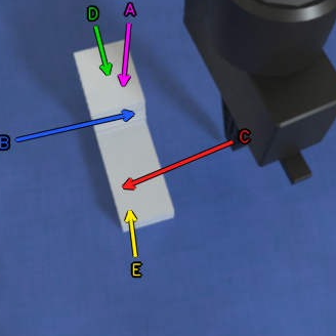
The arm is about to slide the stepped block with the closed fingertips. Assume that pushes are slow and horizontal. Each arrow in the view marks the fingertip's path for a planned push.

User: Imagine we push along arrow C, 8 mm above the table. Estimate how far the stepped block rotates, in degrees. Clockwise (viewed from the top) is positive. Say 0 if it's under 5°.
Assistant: 27

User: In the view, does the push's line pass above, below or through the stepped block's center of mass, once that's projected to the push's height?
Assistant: Below it

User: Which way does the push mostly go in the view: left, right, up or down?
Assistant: left
